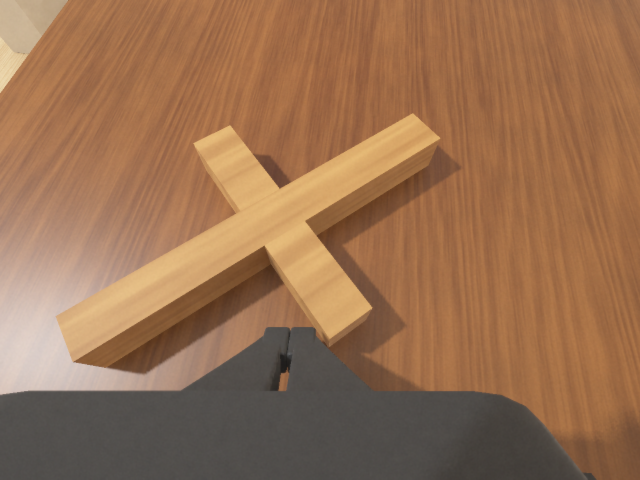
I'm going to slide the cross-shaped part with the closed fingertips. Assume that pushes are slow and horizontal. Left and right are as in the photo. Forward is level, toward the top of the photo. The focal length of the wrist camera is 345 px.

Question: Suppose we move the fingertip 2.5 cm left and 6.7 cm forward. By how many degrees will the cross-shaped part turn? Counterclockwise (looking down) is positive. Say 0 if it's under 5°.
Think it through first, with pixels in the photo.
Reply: The push goes from [290, 336] to [238, 177].
In the photo, it goes mostly up.
The center of mass is at [275, 227]. Projected to the push's height, it's at [274, 222].
The push's line passes left of the center of mass.
Pushing up, left of the center of mass, turns it clockwise.
Answer: -20
